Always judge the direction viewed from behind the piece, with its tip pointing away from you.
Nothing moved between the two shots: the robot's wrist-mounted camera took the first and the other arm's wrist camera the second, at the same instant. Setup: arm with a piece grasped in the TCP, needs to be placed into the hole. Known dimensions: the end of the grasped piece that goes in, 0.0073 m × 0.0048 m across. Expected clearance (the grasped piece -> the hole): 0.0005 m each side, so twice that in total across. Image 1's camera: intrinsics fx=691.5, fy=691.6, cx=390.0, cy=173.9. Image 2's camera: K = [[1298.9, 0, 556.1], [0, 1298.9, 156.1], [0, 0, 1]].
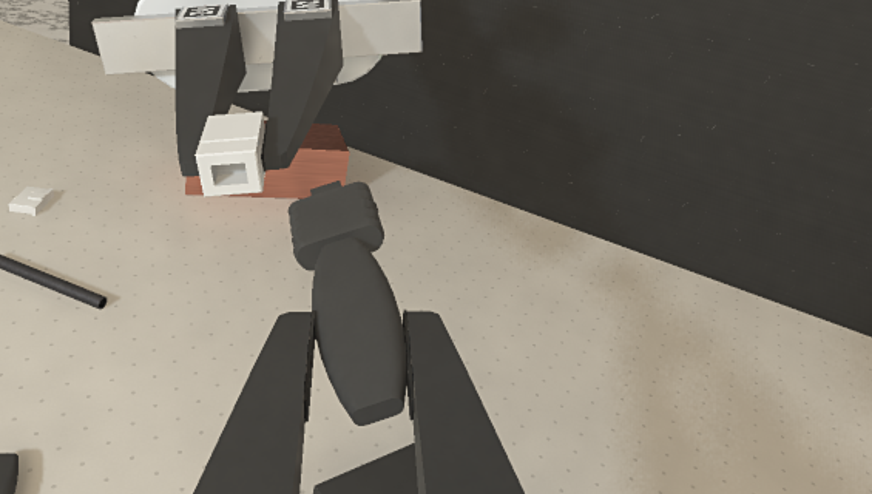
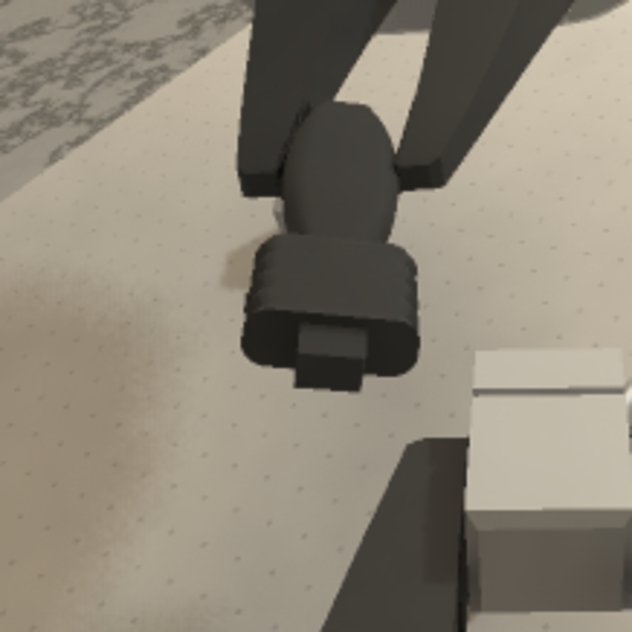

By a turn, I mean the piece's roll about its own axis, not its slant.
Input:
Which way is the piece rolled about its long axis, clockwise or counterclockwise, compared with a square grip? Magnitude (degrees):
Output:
counterclockwise, 15.1°

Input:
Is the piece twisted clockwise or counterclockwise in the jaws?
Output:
counterclockwise
